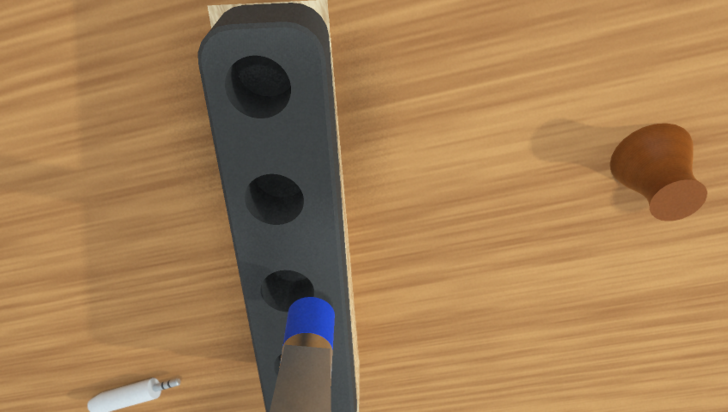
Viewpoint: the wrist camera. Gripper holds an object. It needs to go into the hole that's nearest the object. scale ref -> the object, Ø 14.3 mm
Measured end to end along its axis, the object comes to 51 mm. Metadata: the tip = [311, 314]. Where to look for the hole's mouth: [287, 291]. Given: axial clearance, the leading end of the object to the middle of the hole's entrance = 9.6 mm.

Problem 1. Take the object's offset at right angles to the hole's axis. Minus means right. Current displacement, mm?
-8 mm
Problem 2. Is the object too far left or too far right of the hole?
right
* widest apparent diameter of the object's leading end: 47 px
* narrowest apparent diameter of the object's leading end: 35 px
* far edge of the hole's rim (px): [285, 311]
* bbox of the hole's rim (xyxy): [260, 270, 314, 312]
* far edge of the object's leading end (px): [308, 331]
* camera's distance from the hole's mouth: 19.6 cm
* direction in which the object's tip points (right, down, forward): [0.00, -0.52, 0.85]
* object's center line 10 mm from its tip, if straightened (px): [309, 337]
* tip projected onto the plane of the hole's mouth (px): [313, 294]
